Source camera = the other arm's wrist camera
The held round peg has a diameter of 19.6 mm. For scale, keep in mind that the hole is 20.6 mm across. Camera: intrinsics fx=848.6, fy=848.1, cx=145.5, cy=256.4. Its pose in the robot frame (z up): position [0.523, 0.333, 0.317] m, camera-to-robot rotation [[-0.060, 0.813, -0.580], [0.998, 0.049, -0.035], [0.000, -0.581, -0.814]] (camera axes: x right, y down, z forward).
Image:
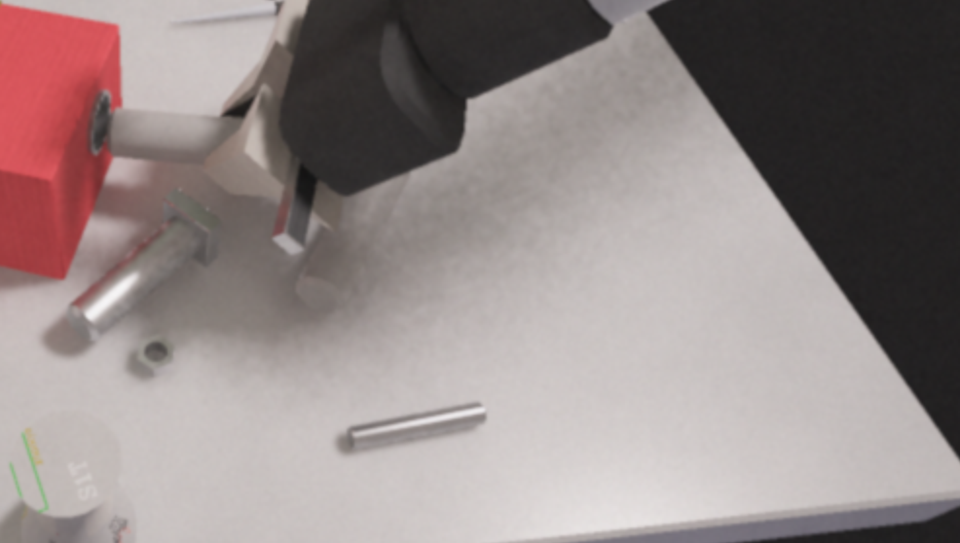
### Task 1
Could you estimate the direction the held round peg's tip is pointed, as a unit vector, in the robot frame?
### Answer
[-0.10, -0.99, -0.05]
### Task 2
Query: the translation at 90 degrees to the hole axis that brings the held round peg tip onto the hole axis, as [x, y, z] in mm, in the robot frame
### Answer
[3.6, -0.8, 8.3]
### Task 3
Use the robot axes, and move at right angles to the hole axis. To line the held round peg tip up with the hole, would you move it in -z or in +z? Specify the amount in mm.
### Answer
8.3 mm +z
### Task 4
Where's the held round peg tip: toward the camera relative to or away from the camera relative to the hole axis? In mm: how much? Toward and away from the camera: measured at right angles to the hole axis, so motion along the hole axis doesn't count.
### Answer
Hard to tell from this view: somewhere between 3.0 mm toward and 11.0 mm away. I'd look again from closer, or from another side.
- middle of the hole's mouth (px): (102, 122)
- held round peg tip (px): (110, 132)
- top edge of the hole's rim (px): (107, 96)
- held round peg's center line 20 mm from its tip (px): (160, 136)
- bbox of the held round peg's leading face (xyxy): [106, 112, 114, 151]
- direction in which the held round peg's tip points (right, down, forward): [-0.99, -0.11, 0.13]
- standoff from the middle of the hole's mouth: 2.0 mm
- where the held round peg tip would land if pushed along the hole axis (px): (105, 131)
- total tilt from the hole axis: 6 degrees
